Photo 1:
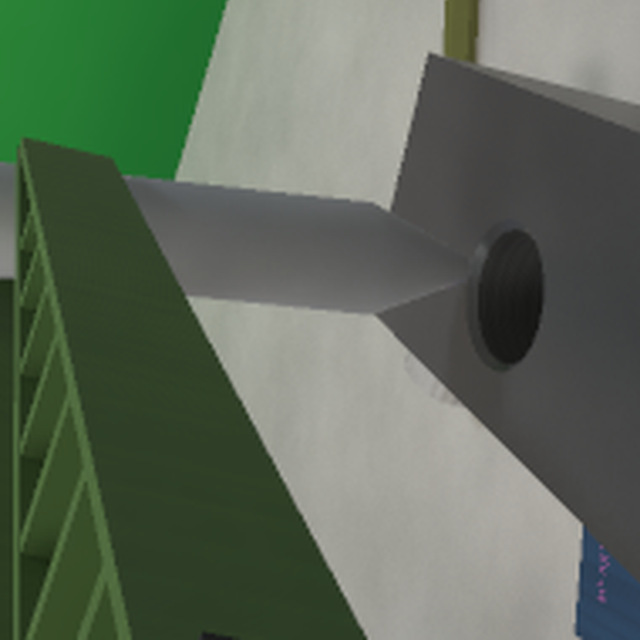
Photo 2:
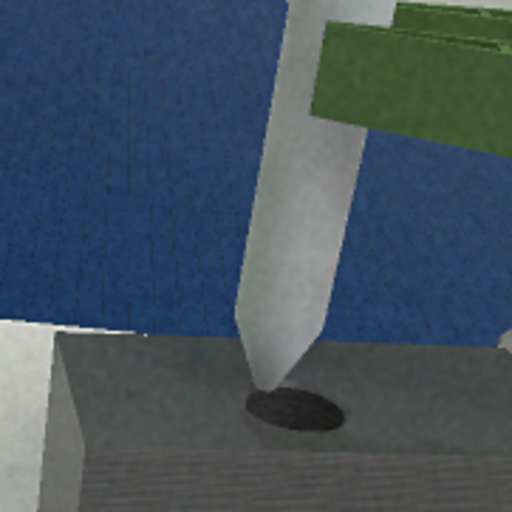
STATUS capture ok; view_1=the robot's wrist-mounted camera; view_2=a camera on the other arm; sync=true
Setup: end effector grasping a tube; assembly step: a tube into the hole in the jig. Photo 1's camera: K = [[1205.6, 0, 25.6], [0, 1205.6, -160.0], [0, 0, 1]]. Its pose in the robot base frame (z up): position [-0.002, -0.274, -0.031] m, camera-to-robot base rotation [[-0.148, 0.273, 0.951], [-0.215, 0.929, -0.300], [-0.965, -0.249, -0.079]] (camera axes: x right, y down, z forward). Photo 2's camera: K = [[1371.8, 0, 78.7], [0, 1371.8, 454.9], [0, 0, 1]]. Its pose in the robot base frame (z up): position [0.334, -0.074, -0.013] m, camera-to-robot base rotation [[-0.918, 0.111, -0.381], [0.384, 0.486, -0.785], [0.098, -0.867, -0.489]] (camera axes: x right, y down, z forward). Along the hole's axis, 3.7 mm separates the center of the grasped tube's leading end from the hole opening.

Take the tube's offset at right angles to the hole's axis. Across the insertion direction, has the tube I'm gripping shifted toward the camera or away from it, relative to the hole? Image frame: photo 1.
It has shifted away from the camera.
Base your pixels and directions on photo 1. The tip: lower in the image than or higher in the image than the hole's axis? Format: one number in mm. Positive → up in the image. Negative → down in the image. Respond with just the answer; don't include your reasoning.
3
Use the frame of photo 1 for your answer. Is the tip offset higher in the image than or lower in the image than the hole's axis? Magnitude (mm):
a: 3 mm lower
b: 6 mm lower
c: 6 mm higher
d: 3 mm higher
d
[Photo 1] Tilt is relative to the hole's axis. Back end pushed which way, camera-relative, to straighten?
Toward the camera.
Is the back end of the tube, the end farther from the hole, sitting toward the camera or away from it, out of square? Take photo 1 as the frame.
Away from it
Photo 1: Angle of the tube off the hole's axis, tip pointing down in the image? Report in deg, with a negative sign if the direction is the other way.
-7
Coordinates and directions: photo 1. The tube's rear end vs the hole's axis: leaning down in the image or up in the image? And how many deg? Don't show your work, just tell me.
down, 7°
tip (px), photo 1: x=463, y=267
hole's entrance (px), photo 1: x=503, y=293
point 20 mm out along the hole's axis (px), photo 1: x=383, y=265
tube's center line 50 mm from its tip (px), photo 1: x=159, y=235
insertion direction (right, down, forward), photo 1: [0.97, 0.25, 0.08]
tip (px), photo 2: x=265, y=385
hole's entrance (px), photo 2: x=296, y=404
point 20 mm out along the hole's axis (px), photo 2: x=313, y=314
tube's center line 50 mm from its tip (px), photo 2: x=311, y=154
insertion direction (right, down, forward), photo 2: [-0.10, 0.87, 0.49]
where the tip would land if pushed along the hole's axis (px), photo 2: x=262, y=401
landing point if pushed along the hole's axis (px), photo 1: x=484, y=272
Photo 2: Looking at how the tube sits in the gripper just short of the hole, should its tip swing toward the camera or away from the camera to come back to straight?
Its tip should swing 8° toward the camera.
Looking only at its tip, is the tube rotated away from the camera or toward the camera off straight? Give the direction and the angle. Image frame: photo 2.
Away from the camera, 8°
